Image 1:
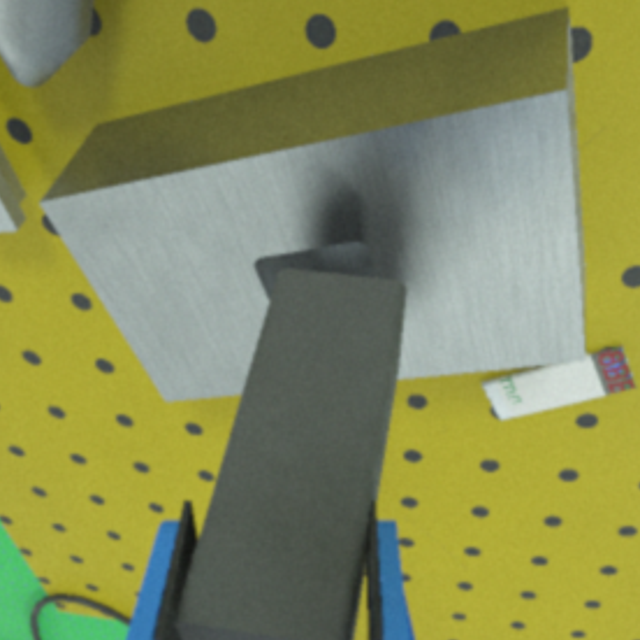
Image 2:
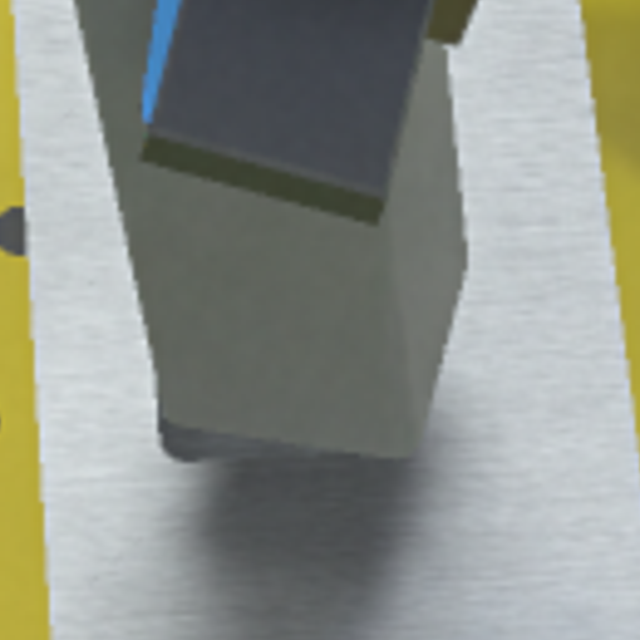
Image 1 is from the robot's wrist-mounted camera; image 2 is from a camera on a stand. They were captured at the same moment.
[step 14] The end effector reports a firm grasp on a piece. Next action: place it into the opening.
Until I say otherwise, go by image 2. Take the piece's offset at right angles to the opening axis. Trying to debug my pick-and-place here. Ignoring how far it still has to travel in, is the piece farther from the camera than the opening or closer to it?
Closer

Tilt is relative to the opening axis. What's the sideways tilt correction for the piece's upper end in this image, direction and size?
Right, 5°

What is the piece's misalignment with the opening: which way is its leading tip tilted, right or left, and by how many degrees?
Right, 5 degrees

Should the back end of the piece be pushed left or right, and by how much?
Right, 5°

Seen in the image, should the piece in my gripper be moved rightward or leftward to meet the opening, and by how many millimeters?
Leftward, 3.5 mm

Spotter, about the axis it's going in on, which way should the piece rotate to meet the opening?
Counterclockwise

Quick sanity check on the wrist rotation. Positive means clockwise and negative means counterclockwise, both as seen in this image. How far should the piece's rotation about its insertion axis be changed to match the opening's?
-18°
